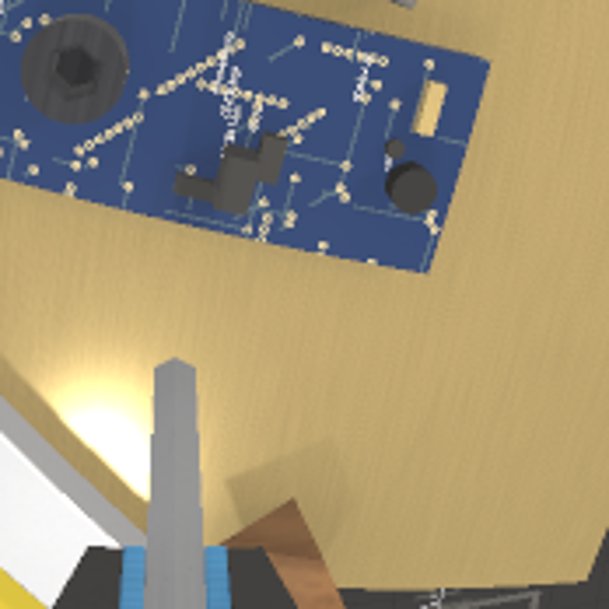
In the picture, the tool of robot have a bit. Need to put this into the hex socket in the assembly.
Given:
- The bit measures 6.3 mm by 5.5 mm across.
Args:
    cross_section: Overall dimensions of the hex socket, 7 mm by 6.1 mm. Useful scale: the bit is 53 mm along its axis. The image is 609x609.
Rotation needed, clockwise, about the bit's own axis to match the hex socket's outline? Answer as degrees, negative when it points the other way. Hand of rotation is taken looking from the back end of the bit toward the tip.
+14
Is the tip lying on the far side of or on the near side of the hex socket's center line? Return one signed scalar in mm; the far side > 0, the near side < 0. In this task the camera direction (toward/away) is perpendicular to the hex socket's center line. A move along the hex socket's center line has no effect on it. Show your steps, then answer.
Tip at (175, 375), hex socket at (72, 72)
Gap along the axis ≈ 11.8 mm
Pushed straight in, it lands at (175, 339)
Its miss has a component of 247.2 px to the far side
Scale that way ≈ 6.63 px/mm
Offset = 247.2 / 6.63 = 37.3 mm
So: +37.3
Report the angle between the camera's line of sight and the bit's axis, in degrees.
28°
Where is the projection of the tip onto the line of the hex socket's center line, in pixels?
(62, 87)
